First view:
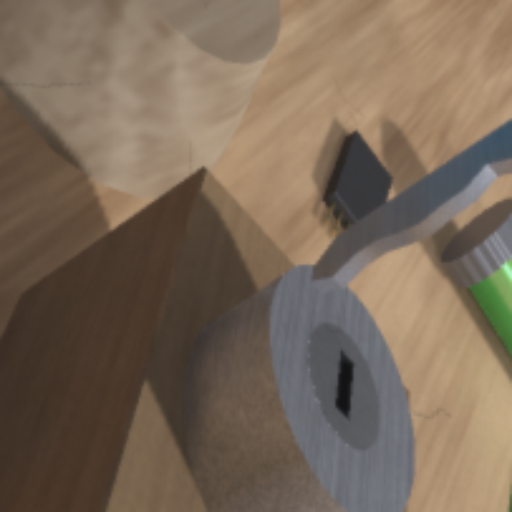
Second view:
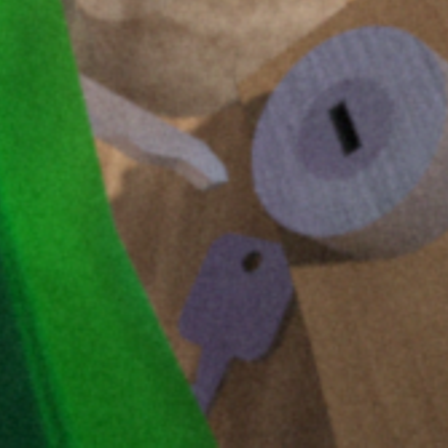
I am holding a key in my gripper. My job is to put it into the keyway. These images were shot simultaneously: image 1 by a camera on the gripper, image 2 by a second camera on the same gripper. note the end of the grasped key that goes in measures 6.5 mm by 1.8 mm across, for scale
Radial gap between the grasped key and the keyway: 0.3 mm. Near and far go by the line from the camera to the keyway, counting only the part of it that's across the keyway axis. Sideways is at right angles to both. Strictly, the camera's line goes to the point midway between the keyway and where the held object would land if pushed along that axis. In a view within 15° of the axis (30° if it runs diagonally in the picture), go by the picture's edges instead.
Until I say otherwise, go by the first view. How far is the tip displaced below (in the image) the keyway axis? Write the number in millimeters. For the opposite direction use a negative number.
-9.8
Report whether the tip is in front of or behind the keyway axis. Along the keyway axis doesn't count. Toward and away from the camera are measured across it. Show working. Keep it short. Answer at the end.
The first view: tip at (317, 279), keyway at (344, 384)
The second view: tip at (219, 178), keyway at (344, 128)
Let g be the gap along the axis, d the offset away from the first view's camera, and s the offset downward in the first view
s ≈ -9.8 mm
In the first view it looks 1.5 mm out along the axis: 0.87 g + 0.5 d + 0.02 s = 1.5
In the second view it looks 11.9 mm across the axis (down is positive): -0.9 d - 0.44 s = 11.9
Solving: g = 6.8 mm, d = -8.4 mm
Answer: in front
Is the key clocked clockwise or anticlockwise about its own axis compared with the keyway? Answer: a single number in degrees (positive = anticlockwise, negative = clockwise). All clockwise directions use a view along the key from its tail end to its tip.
1
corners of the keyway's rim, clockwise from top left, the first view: (340, 349), (353, 363), (348, 421), (334, 406)
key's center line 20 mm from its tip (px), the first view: (466, 180)
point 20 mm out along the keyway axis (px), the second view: (241, 62)
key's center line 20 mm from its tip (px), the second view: (98, 114)
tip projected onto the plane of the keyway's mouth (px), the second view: (255, 195)
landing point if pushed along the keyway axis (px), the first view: (268, 312)
